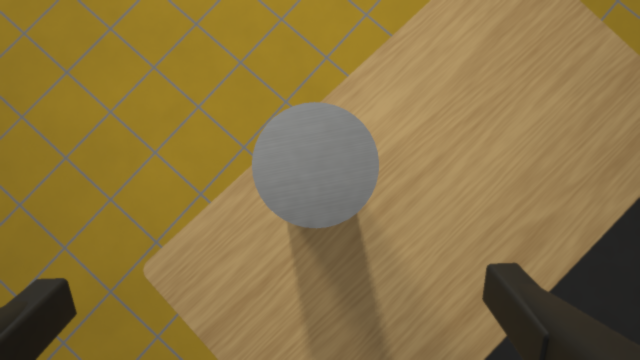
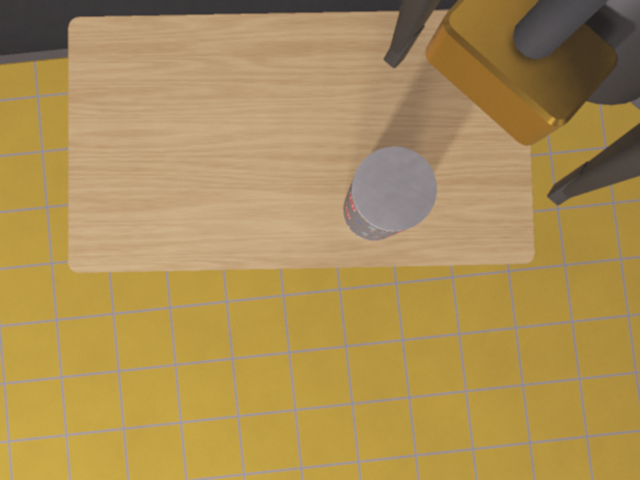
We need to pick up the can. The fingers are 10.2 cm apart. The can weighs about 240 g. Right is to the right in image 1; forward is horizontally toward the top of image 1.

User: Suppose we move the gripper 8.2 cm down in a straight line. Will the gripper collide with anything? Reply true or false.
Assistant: false
